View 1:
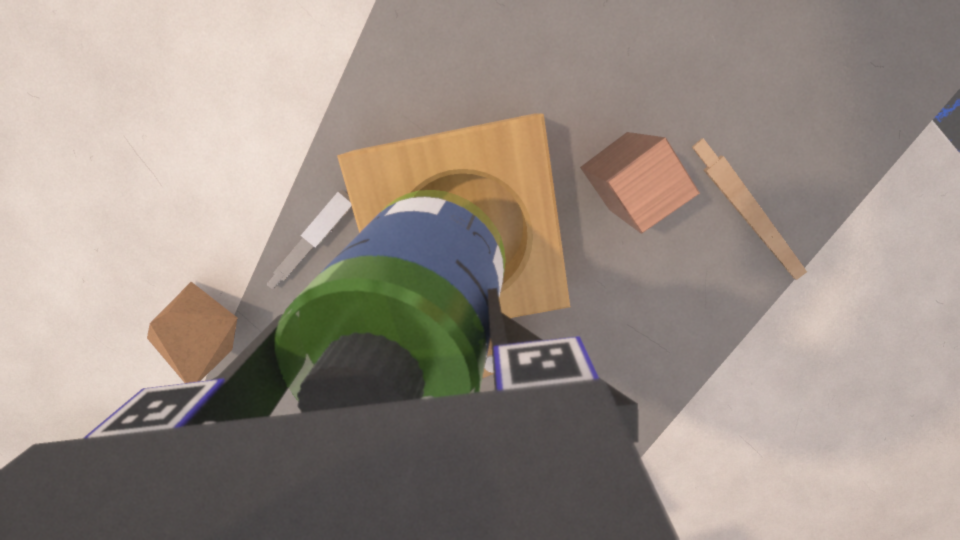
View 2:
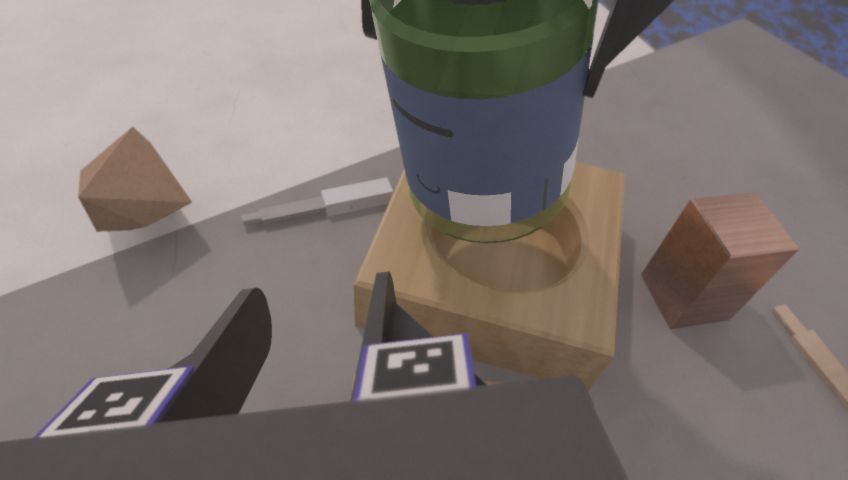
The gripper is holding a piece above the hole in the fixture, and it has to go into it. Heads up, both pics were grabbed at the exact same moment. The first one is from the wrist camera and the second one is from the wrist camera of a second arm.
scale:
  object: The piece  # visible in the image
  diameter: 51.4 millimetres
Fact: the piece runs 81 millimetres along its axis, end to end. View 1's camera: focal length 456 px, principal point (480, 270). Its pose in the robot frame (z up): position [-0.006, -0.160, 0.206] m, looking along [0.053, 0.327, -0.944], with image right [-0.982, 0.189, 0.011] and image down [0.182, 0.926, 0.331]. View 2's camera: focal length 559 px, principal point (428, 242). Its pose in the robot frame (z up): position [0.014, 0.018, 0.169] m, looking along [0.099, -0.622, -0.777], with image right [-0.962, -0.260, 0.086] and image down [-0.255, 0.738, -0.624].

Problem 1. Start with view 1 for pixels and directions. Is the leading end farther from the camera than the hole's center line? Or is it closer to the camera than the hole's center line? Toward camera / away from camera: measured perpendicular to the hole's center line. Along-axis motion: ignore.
Farther
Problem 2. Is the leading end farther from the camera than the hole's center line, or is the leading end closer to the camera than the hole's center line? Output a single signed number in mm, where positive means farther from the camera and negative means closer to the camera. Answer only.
3.0
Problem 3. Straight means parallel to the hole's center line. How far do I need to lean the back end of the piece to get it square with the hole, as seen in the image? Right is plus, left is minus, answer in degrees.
7°
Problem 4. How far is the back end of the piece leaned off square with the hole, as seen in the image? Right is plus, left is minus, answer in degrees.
-7°
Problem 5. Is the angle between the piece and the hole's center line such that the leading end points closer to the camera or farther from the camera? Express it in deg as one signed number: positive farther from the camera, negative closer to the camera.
-9
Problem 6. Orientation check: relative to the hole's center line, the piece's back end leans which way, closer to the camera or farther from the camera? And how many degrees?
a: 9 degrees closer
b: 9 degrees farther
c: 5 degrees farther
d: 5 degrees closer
b
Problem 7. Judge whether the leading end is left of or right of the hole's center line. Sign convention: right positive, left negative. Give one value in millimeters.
-9.0
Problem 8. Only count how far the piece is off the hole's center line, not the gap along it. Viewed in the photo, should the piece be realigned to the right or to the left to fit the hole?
Right
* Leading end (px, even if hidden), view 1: (437, 255)
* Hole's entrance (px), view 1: (463, 239)
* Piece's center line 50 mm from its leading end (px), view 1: (397, 331)
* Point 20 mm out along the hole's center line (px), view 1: (462, 253)
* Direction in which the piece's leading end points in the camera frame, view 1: [0.14, -0.45, 0.88]
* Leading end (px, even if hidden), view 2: (488, 181)
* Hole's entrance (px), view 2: (507, 224)
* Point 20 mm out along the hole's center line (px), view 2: (519, 183)
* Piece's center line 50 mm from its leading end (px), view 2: (484, 47)
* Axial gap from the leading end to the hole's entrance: 17.0 mm
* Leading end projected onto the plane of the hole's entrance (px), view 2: (480, 216)
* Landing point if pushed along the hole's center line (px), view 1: (440, 242)
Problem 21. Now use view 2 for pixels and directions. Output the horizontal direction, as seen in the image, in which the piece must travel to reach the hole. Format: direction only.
right
